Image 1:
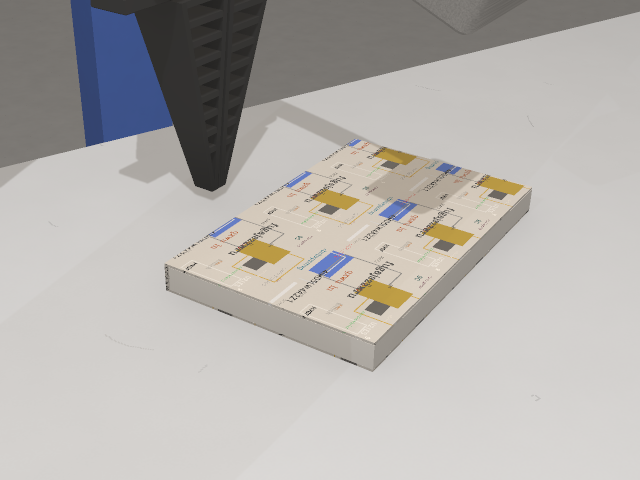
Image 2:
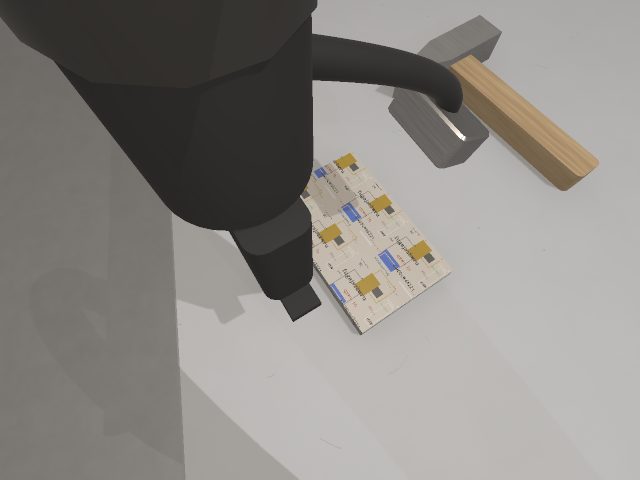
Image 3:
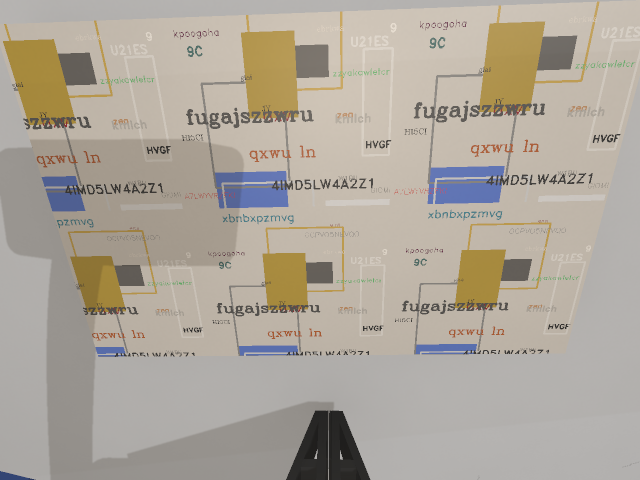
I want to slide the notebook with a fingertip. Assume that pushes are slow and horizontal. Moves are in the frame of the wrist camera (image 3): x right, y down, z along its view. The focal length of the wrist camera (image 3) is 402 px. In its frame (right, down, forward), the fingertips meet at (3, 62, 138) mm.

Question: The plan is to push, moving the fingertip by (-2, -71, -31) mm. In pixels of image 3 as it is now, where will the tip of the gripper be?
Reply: (322, 205)

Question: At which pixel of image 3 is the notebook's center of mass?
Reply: (323, 206)

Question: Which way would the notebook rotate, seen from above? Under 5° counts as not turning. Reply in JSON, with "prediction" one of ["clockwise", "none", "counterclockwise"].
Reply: {"prediction": "none"}
